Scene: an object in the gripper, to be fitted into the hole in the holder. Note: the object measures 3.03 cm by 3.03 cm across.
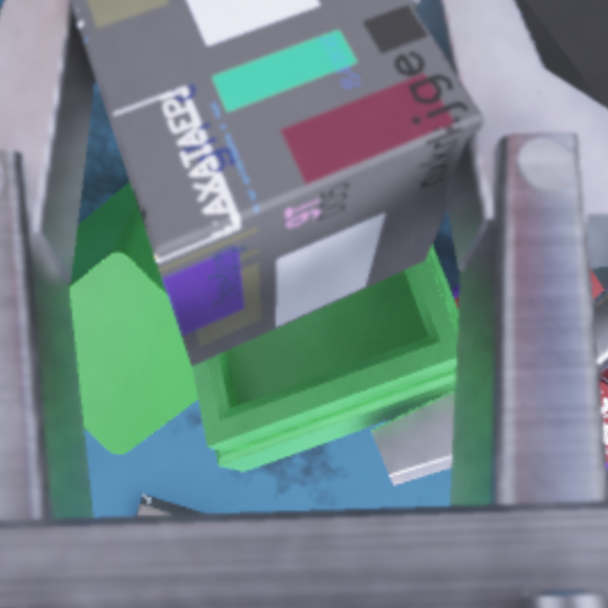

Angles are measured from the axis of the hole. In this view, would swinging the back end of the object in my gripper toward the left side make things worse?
No

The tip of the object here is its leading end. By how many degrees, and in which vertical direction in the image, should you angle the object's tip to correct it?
4° up

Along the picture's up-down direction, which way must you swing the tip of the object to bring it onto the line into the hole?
Upward

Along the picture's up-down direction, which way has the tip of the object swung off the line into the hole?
Downward

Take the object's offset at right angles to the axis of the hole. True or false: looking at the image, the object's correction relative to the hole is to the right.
False

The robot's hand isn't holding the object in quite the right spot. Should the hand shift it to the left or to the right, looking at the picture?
It should shift it to the left.

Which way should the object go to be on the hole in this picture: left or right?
left

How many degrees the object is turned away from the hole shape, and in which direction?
8° counterclockwise

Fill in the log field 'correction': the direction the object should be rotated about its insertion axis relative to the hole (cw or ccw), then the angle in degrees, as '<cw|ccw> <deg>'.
cw 8

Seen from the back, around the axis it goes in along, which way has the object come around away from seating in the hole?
Counterclockwise
